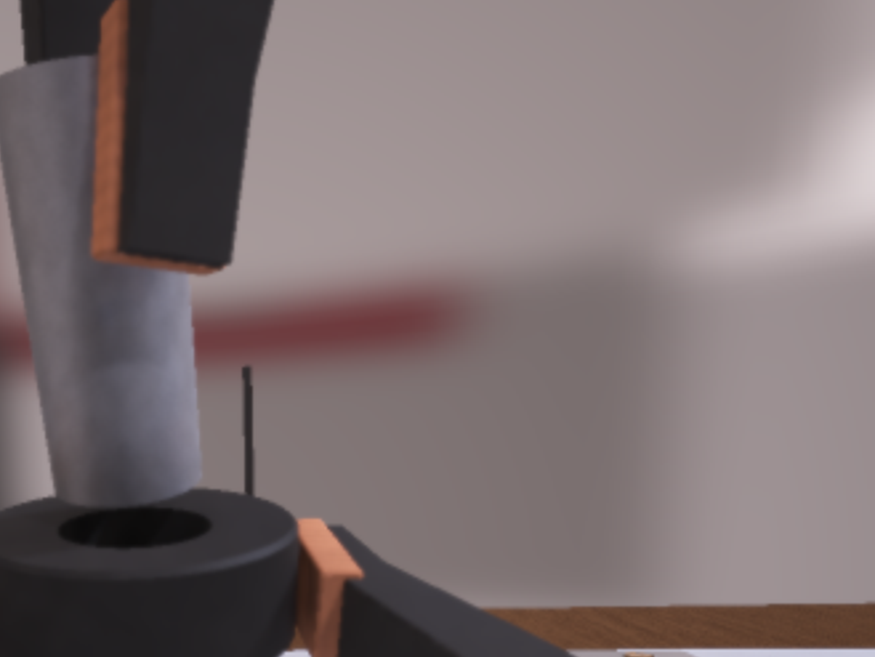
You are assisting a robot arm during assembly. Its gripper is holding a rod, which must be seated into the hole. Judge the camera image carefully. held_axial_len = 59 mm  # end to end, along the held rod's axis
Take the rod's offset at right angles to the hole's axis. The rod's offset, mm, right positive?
-0.9 mm
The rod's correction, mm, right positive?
0.9 mm
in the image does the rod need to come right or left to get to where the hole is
right
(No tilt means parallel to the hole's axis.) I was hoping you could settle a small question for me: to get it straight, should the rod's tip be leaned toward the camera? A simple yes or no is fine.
Yes
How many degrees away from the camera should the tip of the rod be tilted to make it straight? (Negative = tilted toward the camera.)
-6.3°
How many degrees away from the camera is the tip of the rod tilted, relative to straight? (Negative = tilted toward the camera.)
6.3°
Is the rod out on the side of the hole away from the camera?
Yes
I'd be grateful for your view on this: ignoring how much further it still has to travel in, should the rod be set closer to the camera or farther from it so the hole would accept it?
closer
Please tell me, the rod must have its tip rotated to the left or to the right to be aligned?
To the left.
